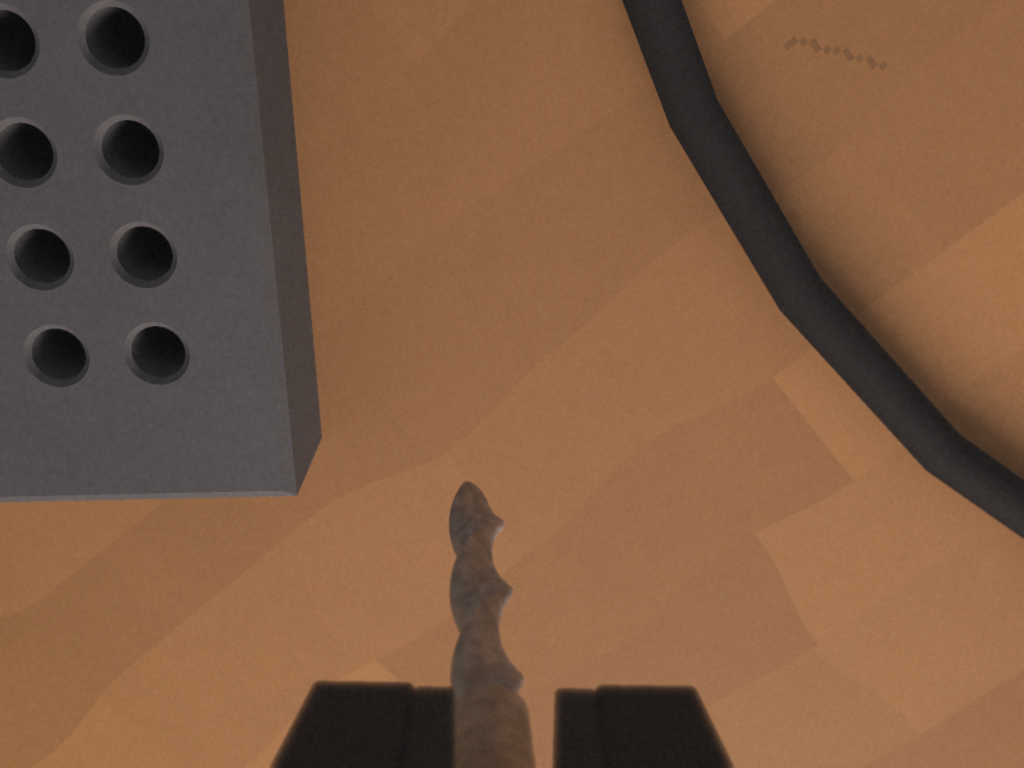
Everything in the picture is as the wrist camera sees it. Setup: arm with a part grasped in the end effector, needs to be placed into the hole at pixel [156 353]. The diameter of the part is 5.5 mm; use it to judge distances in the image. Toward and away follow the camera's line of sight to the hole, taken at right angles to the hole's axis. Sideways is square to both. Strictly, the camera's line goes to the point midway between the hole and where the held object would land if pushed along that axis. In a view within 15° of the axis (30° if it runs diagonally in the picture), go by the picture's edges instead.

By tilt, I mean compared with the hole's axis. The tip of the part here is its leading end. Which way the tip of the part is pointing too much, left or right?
It points too much to the left.
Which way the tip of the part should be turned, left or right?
It should be turned to the right.
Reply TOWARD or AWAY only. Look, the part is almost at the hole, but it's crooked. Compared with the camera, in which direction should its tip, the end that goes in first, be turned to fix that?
TOWARD
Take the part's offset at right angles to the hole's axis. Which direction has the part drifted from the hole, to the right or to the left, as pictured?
It has drifted to the right.
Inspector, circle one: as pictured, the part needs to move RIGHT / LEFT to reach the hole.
Left
